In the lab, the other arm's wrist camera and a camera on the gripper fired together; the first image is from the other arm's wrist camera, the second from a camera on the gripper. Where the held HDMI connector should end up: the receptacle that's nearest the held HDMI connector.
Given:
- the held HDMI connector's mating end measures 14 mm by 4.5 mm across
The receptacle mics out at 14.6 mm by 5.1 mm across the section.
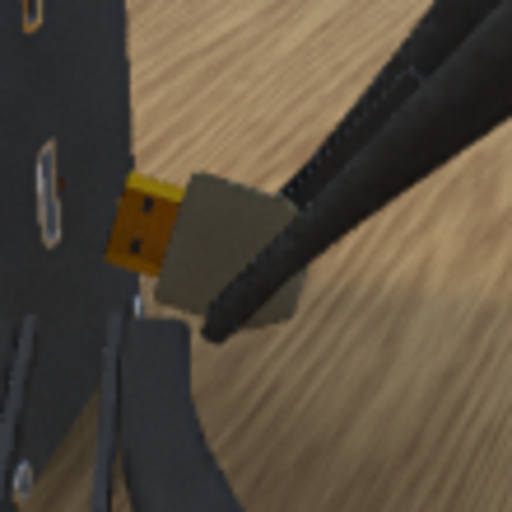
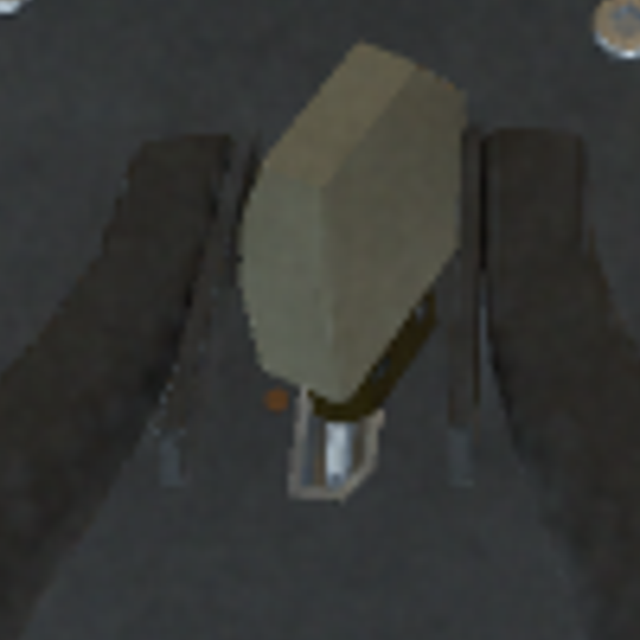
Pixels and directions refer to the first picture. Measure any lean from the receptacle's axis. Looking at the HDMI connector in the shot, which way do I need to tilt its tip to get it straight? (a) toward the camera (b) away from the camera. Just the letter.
b
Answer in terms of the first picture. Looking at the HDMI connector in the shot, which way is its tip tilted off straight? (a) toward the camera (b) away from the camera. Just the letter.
a
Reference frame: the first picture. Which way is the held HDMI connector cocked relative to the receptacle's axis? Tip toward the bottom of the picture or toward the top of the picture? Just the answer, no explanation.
Up
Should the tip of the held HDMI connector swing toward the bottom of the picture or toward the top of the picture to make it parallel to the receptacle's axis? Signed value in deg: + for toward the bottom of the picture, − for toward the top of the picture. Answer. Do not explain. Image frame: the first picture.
+12
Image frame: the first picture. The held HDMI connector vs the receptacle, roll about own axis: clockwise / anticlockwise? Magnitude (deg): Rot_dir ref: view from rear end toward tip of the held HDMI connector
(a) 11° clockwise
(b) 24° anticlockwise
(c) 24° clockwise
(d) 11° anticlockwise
c
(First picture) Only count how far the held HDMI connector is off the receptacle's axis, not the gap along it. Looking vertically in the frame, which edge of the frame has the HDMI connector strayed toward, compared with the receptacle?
The bottom edge
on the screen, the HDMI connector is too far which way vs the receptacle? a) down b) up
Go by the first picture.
a
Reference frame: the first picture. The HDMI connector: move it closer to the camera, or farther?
Farther
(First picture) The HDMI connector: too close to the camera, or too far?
Too close
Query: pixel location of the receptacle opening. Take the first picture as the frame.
(47, 197)
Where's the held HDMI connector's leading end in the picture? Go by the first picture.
(116, 216)
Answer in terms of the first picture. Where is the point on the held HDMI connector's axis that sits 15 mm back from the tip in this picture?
(211, 246)
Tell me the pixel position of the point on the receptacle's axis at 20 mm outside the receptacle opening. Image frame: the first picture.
(170, 210)
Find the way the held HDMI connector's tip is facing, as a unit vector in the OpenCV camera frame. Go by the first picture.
[-0.95, -0.31, 0.06]
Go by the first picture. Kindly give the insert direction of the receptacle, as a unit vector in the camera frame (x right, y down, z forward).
[-0.95, -0.12, 0.27]
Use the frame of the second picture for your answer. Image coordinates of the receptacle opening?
(339, 406)
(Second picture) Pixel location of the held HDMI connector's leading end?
(382, 360)
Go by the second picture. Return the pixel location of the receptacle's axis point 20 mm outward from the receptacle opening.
(323, 323)
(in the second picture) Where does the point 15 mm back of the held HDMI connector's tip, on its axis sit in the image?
(363, 244)
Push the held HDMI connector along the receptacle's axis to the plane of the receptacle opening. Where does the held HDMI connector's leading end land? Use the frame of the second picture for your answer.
(389, 411)
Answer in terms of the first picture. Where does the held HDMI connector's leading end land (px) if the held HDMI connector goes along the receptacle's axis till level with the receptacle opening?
(37, 208)
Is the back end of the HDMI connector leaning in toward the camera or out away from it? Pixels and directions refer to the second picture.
away
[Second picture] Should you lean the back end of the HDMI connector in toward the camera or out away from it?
toward
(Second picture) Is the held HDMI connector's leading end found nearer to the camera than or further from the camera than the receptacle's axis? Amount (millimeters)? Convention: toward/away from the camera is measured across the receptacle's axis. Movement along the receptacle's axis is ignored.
Nearer, 1.3 mm
